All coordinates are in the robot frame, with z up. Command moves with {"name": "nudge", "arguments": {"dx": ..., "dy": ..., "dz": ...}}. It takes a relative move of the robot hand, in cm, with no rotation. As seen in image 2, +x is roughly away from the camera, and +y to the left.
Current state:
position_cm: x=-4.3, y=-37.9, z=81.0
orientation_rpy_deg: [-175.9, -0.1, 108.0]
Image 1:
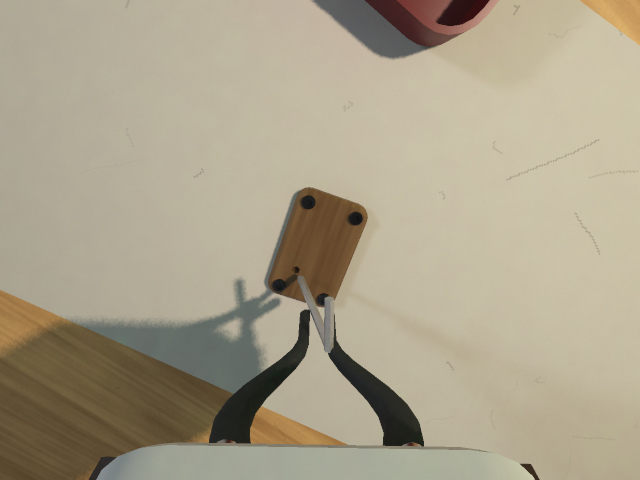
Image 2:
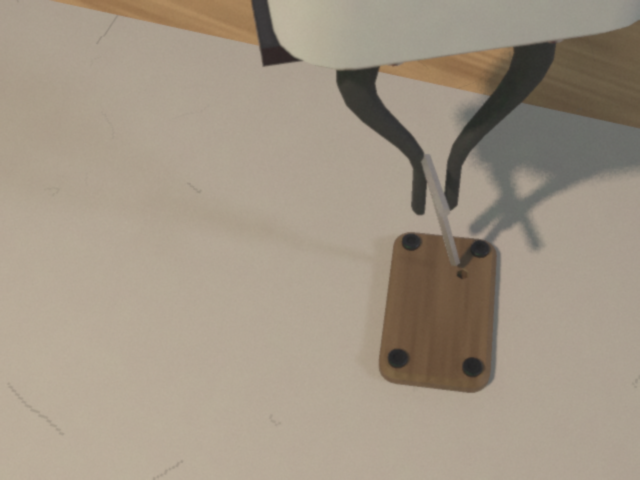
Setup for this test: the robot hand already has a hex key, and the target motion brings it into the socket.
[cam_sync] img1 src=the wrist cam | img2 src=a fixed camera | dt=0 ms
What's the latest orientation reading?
[-175.9, -0.1, 108.0]
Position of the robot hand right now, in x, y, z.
x=-4.3, y=-37.9, z=81.0
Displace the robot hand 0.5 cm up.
{"name": "nudge", "arguments": {"dx": 0.0, "dy": 0.0, "dz": 0.5}}
